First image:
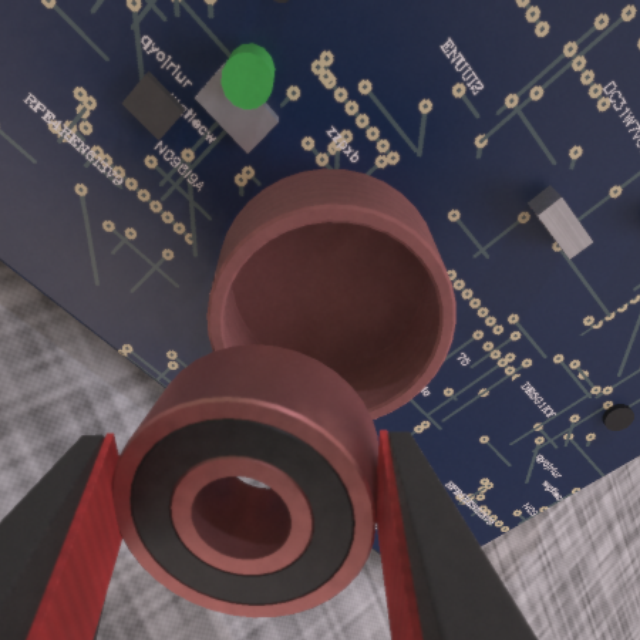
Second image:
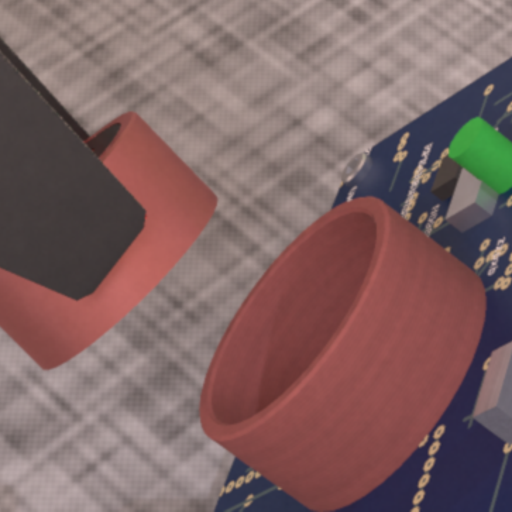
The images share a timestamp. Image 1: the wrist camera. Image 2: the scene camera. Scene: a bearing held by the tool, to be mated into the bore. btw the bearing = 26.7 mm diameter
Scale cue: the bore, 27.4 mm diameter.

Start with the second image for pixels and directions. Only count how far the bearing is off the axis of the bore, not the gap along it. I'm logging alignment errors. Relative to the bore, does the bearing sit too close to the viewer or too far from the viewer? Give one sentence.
It sits too far from the viewer.
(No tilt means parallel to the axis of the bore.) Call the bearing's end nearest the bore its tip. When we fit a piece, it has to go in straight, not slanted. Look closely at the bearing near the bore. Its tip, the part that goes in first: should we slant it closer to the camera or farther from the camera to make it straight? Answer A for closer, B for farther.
B
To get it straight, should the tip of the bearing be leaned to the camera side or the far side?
Lean it 6° to the far side.
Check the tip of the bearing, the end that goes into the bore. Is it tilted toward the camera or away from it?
Toward the camera
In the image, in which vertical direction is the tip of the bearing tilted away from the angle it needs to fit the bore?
Down
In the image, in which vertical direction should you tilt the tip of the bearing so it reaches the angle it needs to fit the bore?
Up
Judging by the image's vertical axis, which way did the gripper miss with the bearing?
Down
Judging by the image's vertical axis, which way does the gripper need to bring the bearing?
Up
